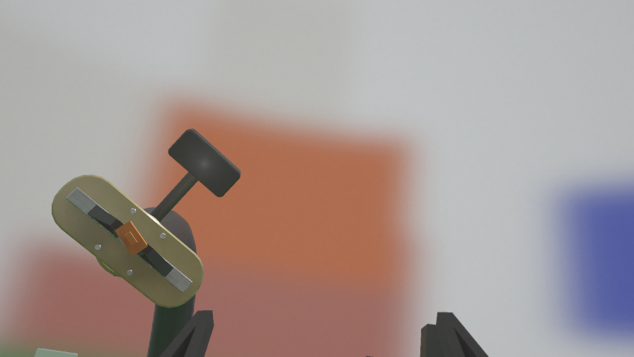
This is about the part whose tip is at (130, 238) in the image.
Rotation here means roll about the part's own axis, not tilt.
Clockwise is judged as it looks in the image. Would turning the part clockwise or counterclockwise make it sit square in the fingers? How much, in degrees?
Counterclockwise, 15°
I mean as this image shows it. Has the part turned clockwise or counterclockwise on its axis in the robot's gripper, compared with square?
Clockwise
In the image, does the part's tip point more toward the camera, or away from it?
Toward
